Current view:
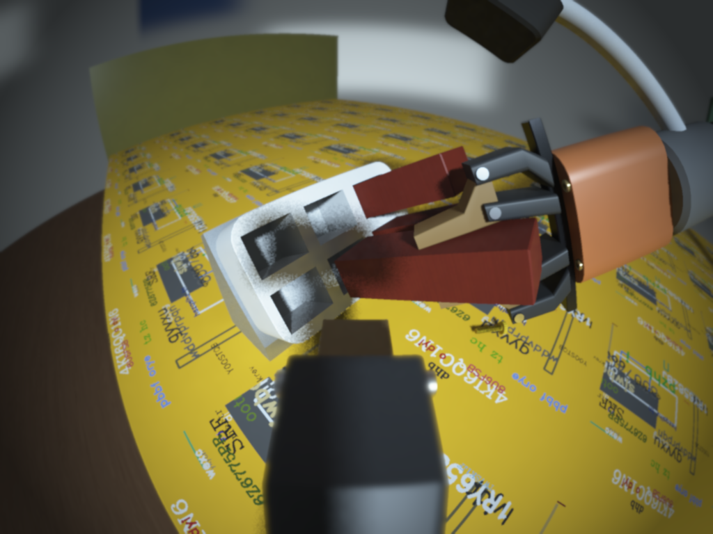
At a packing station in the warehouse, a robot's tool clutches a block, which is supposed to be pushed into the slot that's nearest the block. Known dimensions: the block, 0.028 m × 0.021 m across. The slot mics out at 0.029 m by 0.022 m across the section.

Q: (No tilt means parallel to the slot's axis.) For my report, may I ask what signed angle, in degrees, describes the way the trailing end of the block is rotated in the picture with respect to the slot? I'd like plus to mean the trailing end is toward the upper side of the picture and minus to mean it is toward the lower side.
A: -1.7°
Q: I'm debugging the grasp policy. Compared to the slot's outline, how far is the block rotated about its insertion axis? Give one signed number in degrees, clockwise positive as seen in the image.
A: -2.3°
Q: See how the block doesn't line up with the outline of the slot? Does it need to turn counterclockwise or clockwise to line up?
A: clockwise
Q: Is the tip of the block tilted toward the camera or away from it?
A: toward
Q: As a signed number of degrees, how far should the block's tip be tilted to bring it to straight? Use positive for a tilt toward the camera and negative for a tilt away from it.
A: -5.4°
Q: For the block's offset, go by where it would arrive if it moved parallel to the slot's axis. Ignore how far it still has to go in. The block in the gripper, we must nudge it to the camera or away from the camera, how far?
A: Away from the camera, 4.2 mm.
